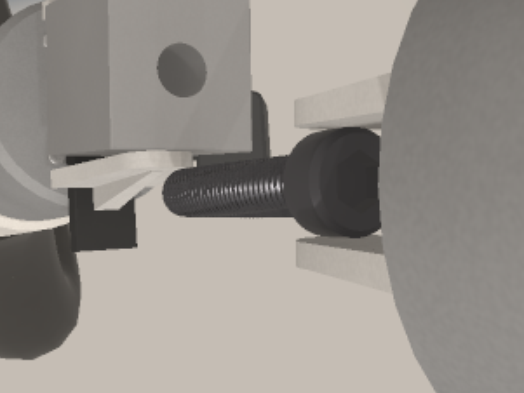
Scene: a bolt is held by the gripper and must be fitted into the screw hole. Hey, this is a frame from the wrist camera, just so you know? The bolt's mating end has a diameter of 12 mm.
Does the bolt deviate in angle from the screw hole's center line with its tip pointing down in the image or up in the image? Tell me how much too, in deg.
Down, 2°
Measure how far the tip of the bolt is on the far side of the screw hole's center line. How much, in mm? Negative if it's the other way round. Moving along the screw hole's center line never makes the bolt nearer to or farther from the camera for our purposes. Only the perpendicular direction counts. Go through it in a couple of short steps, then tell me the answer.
Tip at (184, 193), screw hole at (182, 70)
Gap along the axis ≈ 5.1 mm
Pushed straight in, it lands at (174, 192)
Its miss has a component of 25.2 px closer to the camera
Scale that way ≈ 3.68 px/mm
Offset = 25.2 / 3.68 = 6.8 mm
=> -6.8
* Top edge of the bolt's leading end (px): (180, 169)
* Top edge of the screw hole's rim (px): (178, 42)
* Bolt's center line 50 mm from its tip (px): (290, 186)
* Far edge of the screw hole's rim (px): (206, 68)
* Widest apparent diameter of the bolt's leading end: 47 px
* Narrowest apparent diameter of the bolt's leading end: 44 px
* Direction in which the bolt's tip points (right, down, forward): [-0.56, 0.02, 0.82]
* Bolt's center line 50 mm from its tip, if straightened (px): (304, 194)
